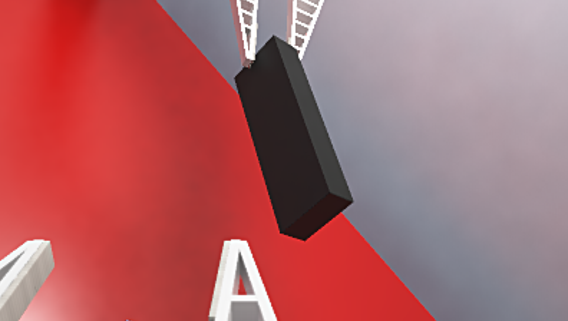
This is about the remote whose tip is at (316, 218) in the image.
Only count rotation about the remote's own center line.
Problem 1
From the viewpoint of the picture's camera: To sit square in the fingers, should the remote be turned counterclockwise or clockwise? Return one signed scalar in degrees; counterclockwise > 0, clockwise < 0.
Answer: 15.1
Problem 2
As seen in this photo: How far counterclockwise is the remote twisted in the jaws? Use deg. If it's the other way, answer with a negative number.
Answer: -15.1
